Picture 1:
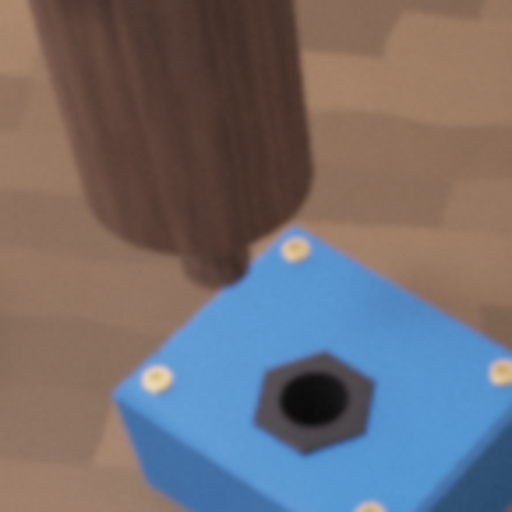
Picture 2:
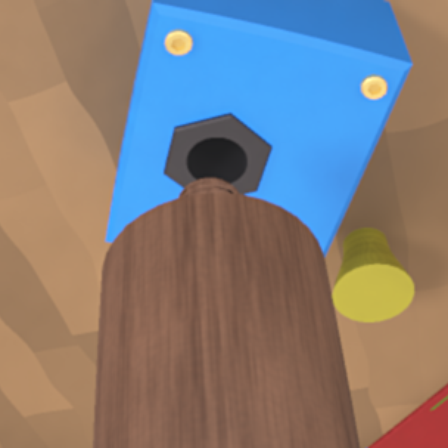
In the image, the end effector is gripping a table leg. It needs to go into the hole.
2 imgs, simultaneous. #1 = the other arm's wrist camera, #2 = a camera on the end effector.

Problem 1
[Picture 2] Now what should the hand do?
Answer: Swing the table leg's back end 3.3 degrees left, pivoting on its tip. Move the table leg 1.2 mm right and 11.5 mm farther from the camera. Then push it straight in.
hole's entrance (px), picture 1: (314, 399)
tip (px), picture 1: (218, 267)
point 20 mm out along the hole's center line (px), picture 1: (298, 315)
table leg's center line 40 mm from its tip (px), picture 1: (168, 20)
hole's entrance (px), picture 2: (217, 162)
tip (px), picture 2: (208, 202)
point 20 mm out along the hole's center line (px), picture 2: (215, 233)
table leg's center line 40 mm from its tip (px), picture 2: (223, 420)
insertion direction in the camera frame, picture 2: [-0.01, -0.80, 0.60]
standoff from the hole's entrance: 26.0 mm
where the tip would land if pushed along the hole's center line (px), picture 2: (211, 109)
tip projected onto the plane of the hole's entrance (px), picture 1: (246, 380)
